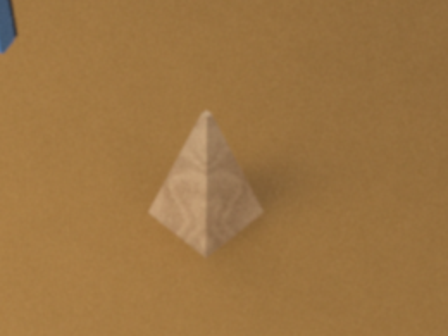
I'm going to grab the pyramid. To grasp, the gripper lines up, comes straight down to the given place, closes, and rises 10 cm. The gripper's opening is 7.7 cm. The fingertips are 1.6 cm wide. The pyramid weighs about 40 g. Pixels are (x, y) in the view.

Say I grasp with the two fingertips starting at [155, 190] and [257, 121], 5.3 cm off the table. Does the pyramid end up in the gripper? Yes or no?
Yes
